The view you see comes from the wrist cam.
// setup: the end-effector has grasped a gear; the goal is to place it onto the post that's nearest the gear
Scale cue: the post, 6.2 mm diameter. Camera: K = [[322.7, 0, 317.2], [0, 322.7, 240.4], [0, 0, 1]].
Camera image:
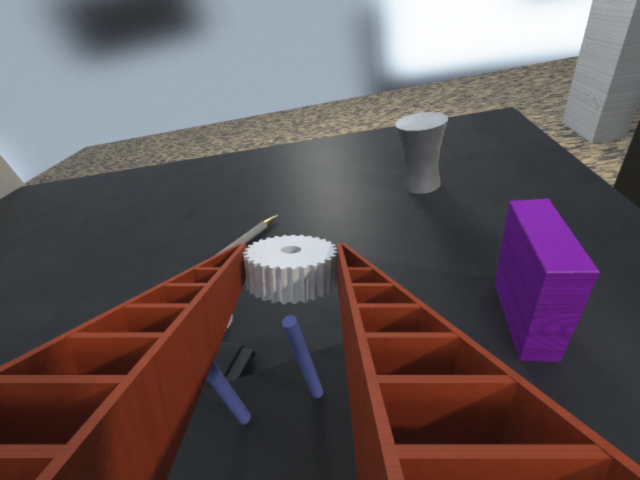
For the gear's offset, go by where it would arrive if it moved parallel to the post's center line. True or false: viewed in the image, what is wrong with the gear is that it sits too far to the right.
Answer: True

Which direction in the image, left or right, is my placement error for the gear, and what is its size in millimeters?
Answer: Right, 6.5 mm

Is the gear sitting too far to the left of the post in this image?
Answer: No

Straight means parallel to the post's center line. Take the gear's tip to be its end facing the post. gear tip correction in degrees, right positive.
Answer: 16

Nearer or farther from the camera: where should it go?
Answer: nearer

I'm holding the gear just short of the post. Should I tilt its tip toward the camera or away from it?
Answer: Away from the camera.

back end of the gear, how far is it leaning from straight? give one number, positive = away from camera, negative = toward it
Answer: +14°
